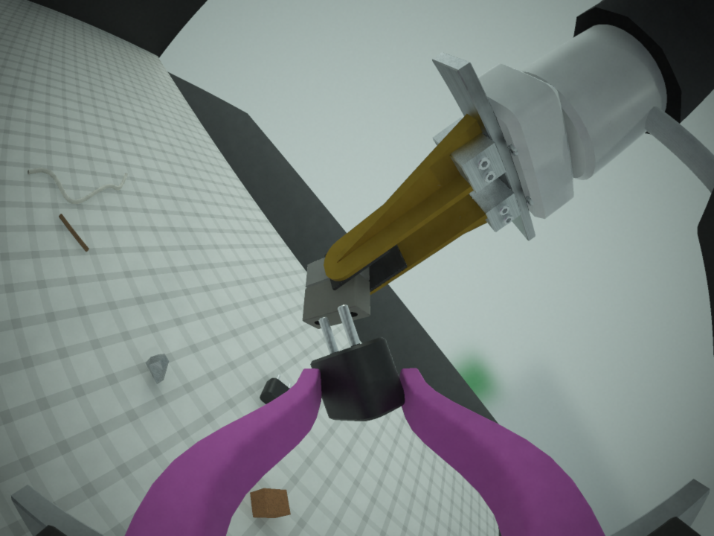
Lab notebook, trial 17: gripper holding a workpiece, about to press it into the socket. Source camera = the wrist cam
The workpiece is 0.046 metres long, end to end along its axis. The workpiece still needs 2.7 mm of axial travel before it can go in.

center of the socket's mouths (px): [335, 319]
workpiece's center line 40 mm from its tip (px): [361, 399]
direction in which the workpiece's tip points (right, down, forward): [-0.32, -0.91, 0.25]
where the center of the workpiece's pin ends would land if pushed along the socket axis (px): [332, 306]
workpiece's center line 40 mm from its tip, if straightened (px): [328, 404]
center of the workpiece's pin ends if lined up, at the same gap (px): [335, 324]
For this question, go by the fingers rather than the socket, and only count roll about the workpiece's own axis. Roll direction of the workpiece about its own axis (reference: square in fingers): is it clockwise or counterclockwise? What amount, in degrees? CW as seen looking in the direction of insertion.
clockwise, 32°
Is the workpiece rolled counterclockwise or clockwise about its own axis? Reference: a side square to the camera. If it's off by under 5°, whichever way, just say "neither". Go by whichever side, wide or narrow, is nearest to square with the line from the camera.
clockwise
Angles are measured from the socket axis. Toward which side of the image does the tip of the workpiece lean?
Left
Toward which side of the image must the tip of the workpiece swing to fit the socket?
Right
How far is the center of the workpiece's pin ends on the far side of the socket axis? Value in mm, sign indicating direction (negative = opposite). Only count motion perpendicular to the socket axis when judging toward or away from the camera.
-13.4
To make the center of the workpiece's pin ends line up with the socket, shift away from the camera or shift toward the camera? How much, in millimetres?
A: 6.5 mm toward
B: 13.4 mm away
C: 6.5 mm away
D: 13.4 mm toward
B
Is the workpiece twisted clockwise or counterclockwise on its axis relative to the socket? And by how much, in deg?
counterclockwise, 27°
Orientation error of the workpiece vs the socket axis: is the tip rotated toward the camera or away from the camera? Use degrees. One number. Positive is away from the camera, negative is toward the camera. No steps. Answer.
-16
